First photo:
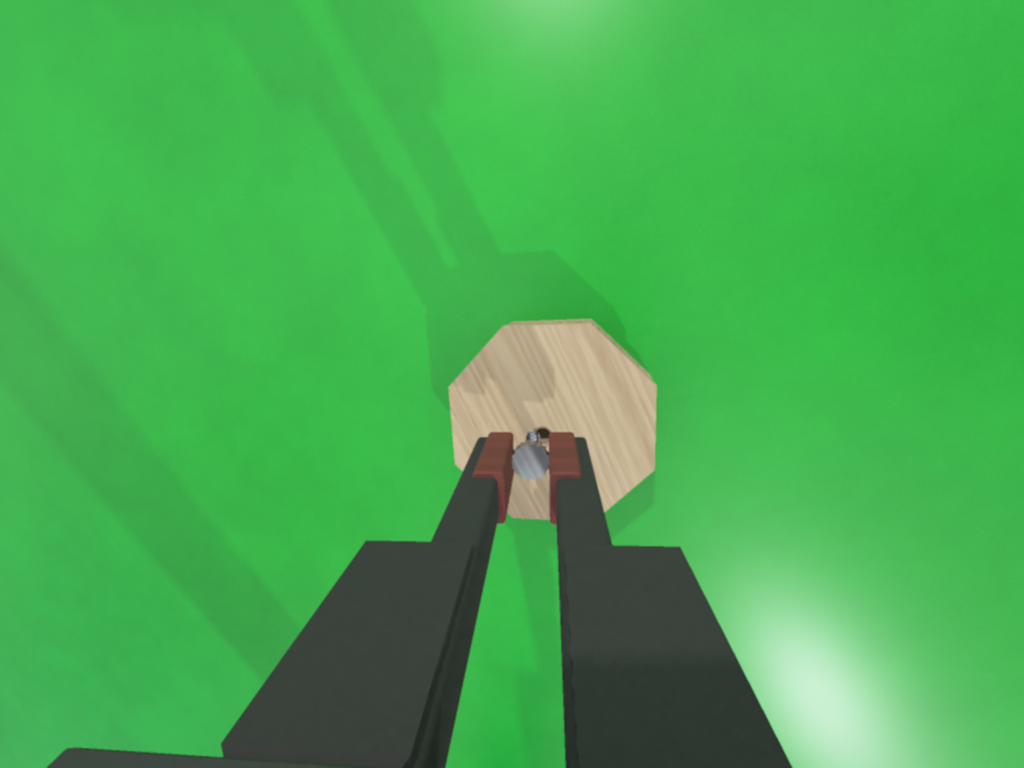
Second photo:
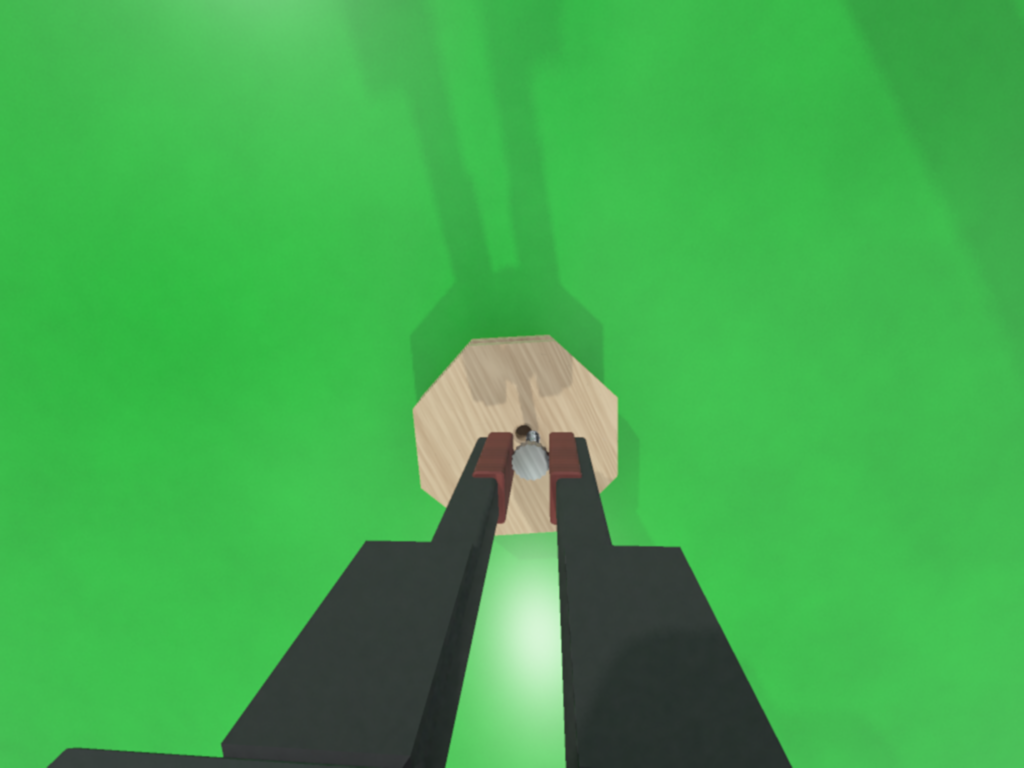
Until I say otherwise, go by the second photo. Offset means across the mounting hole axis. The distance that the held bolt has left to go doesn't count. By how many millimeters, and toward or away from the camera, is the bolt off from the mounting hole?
1.2 mm away from the camera.
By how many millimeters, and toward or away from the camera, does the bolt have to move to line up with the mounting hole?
1.2 mm toward the camera.
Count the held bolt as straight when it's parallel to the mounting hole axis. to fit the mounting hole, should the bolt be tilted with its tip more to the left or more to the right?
left
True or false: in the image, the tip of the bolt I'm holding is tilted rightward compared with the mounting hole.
True
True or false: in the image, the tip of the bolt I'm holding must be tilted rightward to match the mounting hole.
False
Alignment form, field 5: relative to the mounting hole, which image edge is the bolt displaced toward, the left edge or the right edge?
Right edge
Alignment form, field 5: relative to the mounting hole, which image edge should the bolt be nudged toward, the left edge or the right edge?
Left edge
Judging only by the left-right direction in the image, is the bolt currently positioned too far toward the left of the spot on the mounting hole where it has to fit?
No
